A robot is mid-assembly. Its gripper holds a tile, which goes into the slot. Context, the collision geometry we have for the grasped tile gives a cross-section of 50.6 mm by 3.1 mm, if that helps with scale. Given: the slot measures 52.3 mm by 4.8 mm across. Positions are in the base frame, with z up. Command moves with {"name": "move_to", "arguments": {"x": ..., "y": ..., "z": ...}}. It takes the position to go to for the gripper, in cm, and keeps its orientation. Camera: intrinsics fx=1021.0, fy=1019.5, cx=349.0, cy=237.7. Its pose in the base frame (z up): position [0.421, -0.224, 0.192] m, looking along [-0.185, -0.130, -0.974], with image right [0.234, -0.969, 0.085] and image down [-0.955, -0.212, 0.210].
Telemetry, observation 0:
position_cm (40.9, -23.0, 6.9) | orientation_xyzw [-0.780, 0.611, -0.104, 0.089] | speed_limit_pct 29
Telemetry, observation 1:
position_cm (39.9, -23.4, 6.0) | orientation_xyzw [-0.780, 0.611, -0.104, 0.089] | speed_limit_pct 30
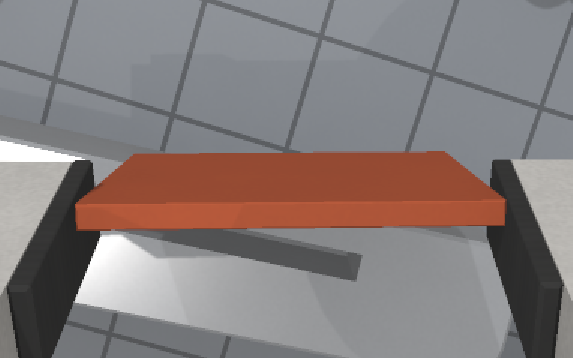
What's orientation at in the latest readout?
[-0.780, 0.611, -0.104, 0.089]
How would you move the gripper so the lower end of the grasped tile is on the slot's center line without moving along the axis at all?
{"name": "move_to", "arguments": {"x": 38.3, "y": -22.3, "z": 6.0}}
